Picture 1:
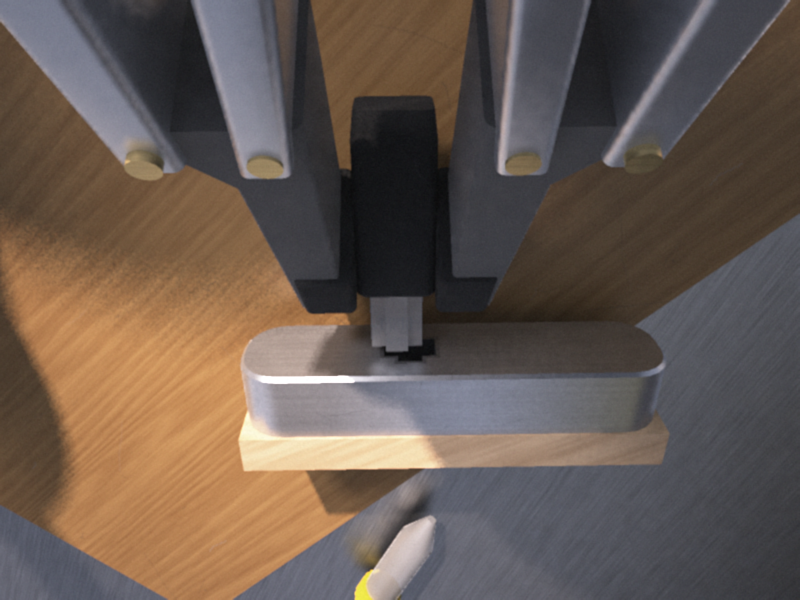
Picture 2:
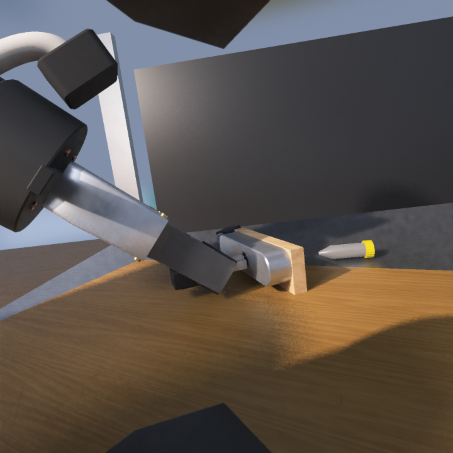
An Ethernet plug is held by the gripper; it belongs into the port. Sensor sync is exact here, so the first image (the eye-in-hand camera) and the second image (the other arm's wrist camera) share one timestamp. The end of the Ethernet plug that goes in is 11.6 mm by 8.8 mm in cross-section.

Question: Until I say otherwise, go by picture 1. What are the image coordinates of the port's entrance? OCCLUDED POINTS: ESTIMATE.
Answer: (409, 347)
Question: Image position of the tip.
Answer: (396, 338)
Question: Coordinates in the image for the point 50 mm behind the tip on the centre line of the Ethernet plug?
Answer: (393, 126)
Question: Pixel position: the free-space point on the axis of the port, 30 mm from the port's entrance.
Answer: (409, 231)
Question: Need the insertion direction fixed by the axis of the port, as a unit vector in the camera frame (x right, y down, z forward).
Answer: [0.01, 0.87, 0.49]
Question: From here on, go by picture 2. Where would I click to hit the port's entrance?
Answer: (244, 260)
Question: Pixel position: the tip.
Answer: (243, 262)
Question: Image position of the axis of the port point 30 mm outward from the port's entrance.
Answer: (207, 268)
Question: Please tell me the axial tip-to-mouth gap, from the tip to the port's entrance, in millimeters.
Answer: 2.2 mm
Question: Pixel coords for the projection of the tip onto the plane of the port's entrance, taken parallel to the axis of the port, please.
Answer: (246, 261)
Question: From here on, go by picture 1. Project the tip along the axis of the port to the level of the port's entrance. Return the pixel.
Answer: (396, 346)
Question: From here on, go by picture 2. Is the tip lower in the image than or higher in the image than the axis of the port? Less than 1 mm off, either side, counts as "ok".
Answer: lower
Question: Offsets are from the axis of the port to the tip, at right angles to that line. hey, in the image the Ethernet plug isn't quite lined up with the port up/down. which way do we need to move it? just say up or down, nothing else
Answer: up
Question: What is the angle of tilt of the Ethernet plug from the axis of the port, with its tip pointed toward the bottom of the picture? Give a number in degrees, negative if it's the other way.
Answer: 0
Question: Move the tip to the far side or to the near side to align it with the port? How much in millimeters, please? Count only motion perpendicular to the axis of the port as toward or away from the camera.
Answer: far side, 2.8 mm
